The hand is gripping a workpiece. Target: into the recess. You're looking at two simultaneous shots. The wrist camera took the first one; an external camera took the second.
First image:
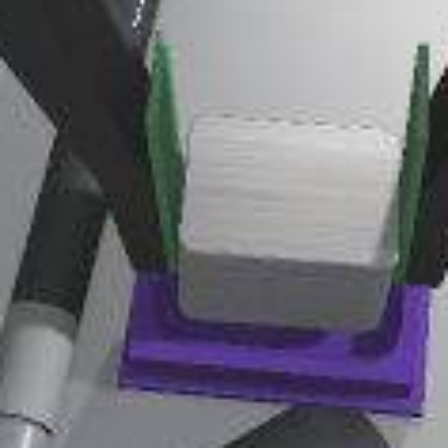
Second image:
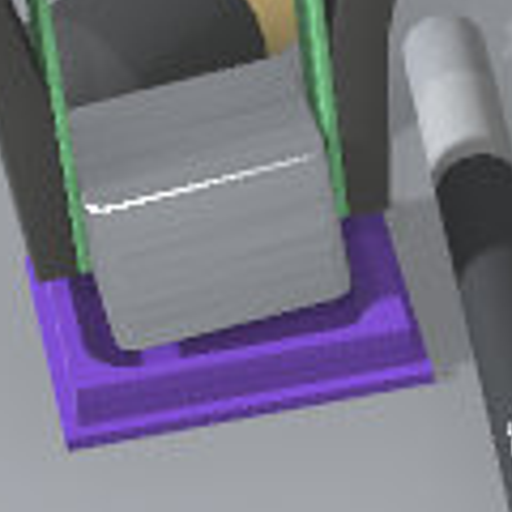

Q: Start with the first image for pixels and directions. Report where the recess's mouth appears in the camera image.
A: [282, 267]
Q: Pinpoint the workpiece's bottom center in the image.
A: [283, 260]
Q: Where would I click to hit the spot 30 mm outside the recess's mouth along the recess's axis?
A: [282, 165]
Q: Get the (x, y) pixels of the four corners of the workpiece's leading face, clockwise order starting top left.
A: [190, 189], [383, 204], [379, 334], [177, 318]
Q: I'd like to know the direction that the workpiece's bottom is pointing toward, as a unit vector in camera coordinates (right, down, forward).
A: [-0.06, 0.46, 0.88]
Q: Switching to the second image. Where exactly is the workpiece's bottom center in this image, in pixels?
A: [220, 274]
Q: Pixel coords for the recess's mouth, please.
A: [220, 277]
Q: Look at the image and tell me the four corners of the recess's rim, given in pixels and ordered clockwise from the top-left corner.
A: [75, 242], [332, 195], [368, 313], [103, 362]
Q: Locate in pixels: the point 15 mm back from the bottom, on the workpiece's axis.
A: [199, 176]
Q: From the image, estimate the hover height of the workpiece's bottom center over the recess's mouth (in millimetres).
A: 1.0
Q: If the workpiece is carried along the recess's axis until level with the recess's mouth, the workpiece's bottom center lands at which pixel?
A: [221, 280]
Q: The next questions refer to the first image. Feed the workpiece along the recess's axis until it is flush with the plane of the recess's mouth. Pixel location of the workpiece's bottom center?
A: [283, 263]
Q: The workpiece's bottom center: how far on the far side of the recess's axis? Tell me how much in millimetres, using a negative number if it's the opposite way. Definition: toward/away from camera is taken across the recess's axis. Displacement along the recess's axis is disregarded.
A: 0.7
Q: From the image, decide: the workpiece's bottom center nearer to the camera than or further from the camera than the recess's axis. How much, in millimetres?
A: 0.7 mm further
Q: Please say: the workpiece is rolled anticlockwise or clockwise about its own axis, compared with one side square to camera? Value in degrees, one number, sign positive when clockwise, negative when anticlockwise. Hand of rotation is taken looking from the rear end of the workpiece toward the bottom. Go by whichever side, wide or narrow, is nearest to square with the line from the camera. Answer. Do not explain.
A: -3.4
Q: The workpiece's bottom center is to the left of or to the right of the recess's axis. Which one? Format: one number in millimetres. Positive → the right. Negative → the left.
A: 0.1
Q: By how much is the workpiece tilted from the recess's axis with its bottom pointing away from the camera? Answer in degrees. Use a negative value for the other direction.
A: 0.4
